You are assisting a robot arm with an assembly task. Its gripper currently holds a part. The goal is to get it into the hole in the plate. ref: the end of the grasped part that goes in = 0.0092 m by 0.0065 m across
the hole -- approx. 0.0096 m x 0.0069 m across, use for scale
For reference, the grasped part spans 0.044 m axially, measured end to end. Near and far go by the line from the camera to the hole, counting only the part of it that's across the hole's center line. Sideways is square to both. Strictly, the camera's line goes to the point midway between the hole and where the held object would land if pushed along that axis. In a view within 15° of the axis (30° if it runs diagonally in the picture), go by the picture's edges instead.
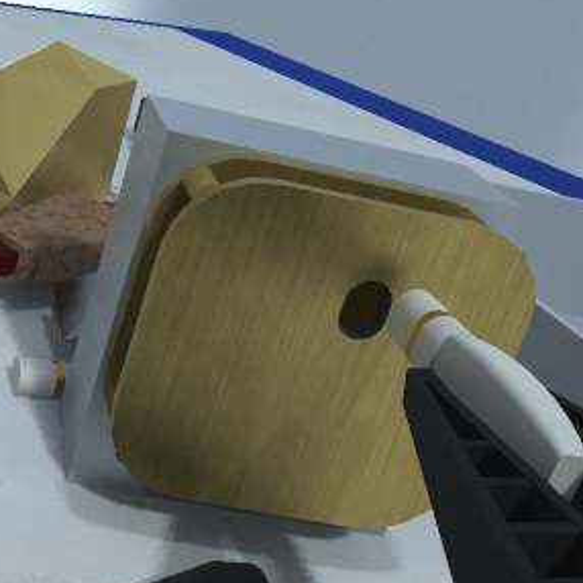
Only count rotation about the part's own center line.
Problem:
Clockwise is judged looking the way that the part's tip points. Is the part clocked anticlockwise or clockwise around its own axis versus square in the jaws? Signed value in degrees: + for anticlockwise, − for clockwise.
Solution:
-15
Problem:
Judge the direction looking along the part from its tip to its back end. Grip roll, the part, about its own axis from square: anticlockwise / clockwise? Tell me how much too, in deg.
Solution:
15° anticlockwise
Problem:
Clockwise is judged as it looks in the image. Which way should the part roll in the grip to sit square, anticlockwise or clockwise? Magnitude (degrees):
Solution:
15° anticlockwise
